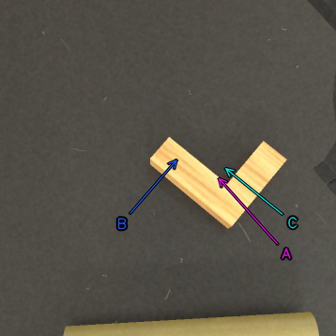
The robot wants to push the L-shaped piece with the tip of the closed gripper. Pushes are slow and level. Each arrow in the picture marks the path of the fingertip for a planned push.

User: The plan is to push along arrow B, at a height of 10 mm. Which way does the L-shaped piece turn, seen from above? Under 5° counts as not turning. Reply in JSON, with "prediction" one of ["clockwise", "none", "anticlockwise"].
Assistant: {"prediction": "clockwise"}
